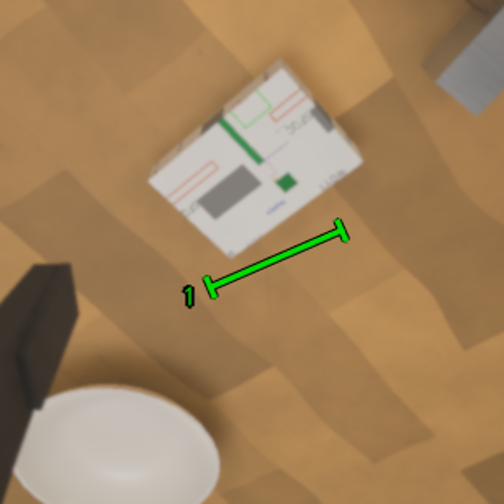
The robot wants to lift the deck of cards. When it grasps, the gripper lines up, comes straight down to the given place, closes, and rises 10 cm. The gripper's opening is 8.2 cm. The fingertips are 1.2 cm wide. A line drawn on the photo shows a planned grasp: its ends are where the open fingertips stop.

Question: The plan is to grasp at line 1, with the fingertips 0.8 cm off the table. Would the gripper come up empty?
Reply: Yes
